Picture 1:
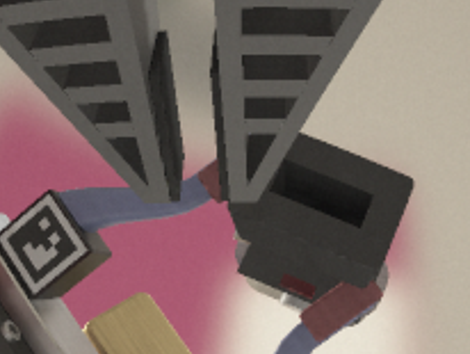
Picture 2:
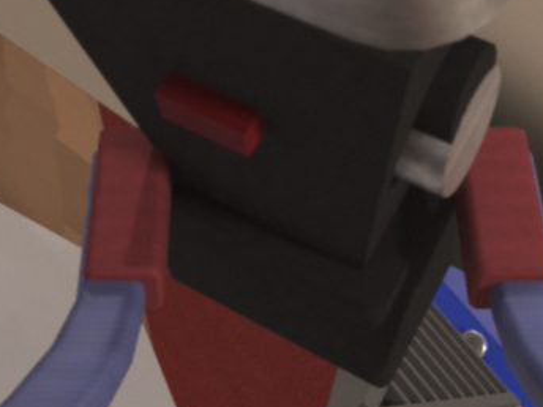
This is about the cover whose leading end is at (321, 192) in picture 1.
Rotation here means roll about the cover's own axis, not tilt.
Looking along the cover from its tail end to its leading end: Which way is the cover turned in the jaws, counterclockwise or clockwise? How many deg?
30.7 degrees clockwise

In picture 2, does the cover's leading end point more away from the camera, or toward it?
Away

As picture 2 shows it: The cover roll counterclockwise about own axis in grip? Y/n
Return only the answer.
No

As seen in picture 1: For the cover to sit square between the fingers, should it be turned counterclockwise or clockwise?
Clockwise

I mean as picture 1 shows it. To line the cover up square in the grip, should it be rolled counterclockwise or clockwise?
Clockwise
